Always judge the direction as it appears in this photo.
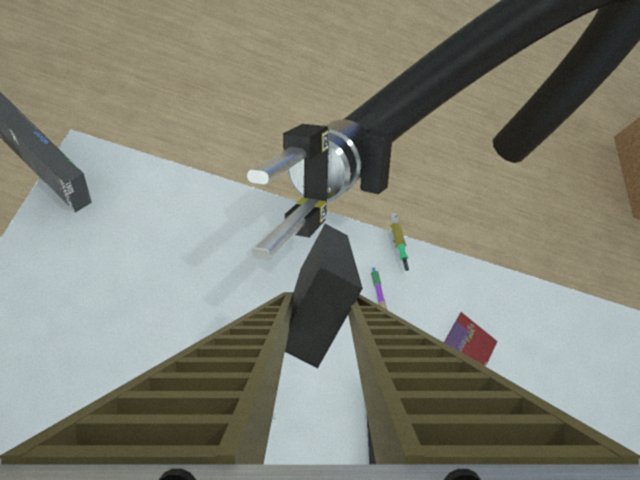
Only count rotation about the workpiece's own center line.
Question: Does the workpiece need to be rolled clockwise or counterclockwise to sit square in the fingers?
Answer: counterclockwise

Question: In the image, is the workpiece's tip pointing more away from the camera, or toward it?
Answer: away
